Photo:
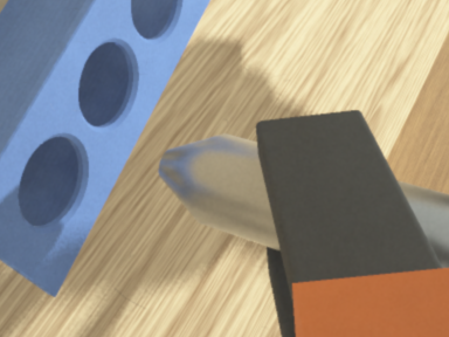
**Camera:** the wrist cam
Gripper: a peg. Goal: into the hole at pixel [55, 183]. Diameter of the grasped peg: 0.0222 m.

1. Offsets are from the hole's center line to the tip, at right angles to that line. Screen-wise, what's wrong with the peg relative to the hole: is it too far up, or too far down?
It's too far up on the screen.

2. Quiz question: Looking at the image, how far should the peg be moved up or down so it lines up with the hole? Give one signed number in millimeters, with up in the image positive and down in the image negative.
-12.0 mm

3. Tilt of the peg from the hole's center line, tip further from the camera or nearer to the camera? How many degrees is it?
7° nearer

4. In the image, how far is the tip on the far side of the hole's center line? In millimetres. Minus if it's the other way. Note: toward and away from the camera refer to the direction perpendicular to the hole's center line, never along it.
+16.3

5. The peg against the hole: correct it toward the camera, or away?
toward the camera
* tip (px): (166, 163)
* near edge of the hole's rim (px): (25, 175)
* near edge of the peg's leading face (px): (160, 161)
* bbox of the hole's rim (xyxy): [22, 137, 86, 228]
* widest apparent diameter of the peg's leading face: 31 px
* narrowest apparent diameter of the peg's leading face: 13 px
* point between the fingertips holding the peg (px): (312, 197)
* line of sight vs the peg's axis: 65°
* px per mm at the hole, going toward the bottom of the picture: 4.2
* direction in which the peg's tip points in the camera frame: [-0.86, -0.21, 0.48]
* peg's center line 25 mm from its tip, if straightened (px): (256, 188)
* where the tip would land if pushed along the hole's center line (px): (108, 148)
